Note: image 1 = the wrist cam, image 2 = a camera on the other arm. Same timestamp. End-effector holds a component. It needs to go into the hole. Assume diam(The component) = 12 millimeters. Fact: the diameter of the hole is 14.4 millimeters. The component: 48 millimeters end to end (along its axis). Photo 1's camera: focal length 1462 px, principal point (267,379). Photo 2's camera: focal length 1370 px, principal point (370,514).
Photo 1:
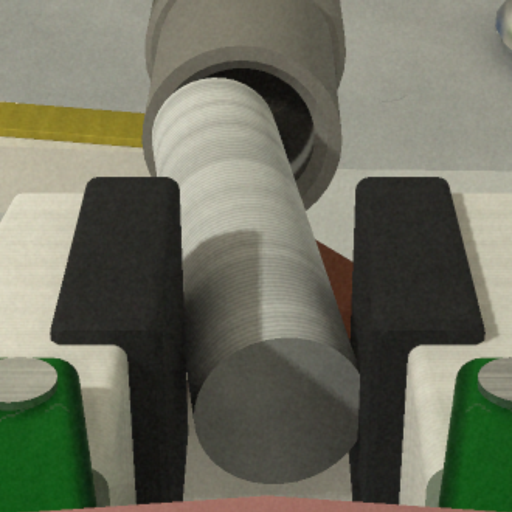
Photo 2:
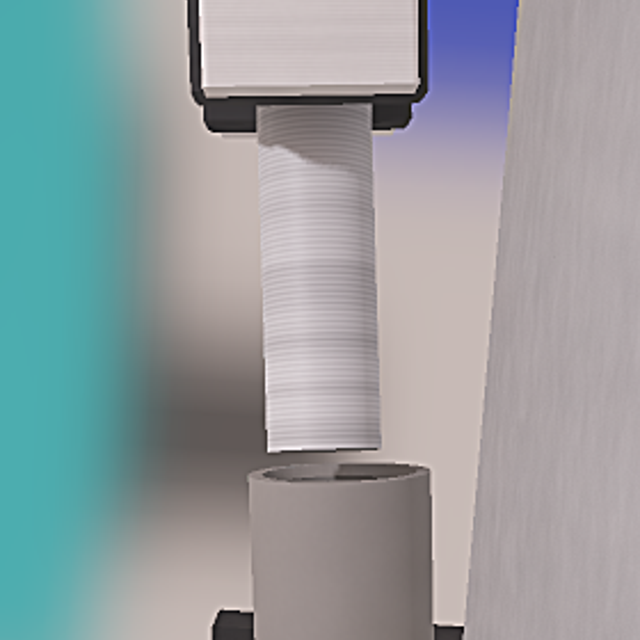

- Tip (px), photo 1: (214,137)
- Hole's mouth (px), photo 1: (242,142)
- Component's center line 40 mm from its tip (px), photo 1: (266,351)
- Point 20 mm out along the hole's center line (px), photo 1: (238,234)
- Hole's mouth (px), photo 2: (339,472)
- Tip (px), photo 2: (324,450)
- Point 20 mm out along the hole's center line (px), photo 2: (334,283)
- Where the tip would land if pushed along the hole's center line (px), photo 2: (325,475)
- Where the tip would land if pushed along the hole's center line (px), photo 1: (215,126)
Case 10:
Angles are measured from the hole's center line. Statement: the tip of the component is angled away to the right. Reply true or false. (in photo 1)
false
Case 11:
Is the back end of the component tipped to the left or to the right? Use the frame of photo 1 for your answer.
right
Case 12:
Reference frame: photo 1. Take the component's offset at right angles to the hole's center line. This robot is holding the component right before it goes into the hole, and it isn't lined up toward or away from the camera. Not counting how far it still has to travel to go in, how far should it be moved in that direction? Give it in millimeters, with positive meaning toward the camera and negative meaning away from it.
-1.4 mm
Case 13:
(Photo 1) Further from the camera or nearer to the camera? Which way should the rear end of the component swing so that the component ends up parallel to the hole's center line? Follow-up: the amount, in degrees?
Further, 1 deg
